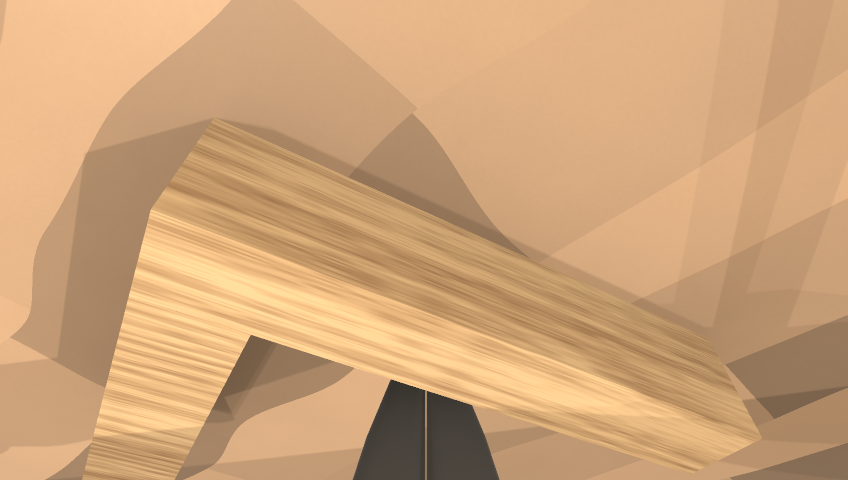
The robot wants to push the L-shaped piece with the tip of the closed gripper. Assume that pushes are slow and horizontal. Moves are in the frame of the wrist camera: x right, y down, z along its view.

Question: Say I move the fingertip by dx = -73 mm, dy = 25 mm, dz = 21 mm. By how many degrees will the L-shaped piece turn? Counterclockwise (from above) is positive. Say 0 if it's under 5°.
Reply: -10

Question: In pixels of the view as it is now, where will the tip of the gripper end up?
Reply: (152, 450)
